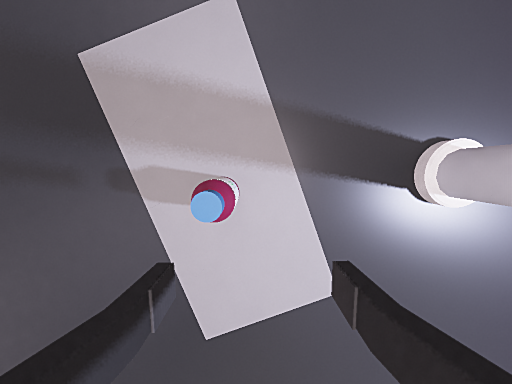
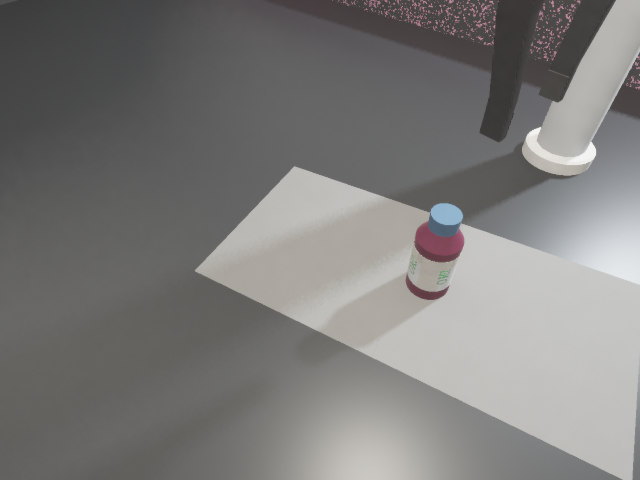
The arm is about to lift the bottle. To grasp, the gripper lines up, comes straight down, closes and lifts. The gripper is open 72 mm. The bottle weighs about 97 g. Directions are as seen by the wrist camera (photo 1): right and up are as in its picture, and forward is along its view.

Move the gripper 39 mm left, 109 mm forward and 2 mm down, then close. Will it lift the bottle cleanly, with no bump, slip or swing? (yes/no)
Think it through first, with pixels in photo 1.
Open fingertips: (179, 234) and (251, 233)
Their height above the table: 82 mm
Way in: clear.
Between the pads: nothing. They close 7 mm to the side of it.
Answer: no

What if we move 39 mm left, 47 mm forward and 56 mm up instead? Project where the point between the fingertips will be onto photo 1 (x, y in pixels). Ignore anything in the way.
(198, 168)

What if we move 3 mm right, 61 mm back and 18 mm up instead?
(268, 332)

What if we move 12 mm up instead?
(253, 252)

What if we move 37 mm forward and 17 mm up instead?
(254, 227)

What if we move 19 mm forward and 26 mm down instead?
(254, 311)

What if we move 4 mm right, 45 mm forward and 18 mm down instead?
(260, 276)

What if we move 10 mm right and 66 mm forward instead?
(267, 242)
